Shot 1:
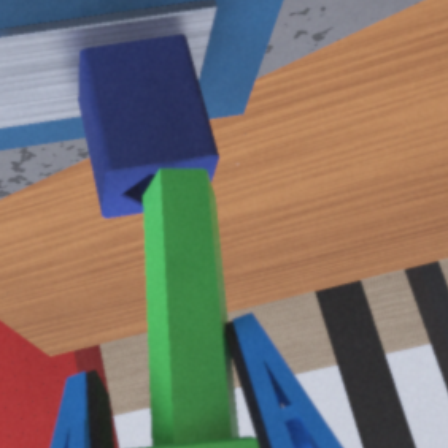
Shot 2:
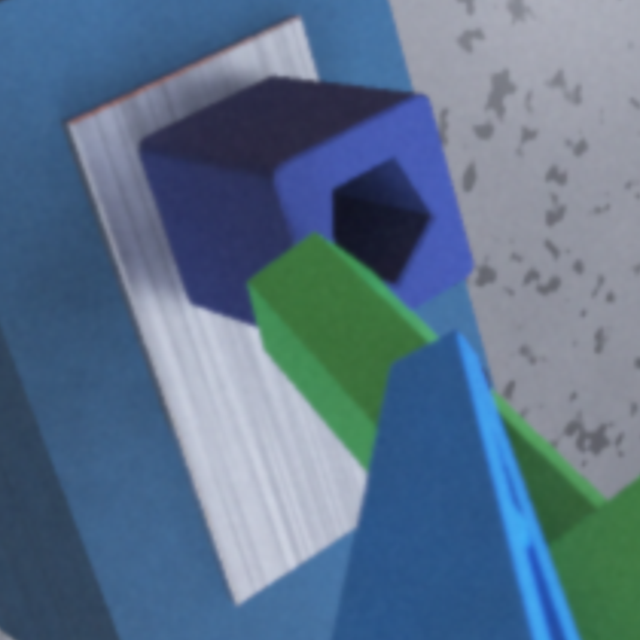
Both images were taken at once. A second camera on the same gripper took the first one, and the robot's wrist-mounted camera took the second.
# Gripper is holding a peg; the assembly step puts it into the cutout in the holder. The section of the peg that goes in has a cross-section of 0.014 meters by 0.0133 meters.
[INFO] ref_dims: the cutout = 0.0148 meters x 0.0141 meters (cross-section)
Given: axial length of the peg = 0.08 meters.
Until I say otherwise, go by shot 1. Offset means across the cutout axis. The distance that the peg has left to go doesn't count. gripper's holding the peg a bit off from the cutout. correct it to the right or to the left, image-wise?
to the left

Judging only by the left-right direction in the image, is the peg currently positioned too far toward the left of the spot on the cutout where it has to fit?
No

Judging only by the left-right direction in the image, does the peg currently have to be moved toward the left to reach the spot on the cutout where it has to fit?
Yes

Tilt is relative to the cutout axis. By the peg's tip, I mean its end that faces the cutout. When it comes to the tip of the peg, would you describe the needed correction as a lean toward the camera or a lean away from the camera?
Toward

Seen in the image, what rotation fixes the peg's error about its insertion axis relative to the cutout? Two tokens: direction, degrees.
clockwise 18

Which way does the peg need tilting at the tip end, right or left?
Left

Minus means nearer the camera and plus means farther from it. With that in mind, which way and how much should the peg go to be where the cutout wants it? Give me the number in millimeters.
+16.2 mm

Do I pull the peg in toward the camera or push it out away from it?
Push it out away from the camera, 16.2 mm.
